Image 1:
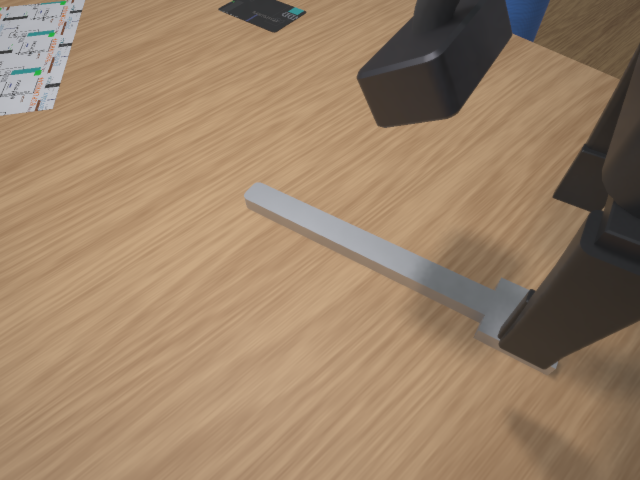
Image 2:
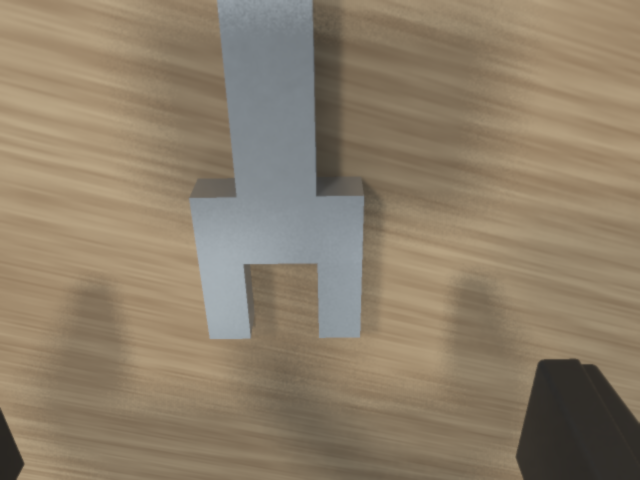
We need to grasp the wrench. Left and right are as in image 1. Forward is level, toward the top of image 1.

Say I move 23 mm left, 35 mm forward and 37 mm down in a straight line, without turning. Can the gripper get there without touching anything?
Yes.
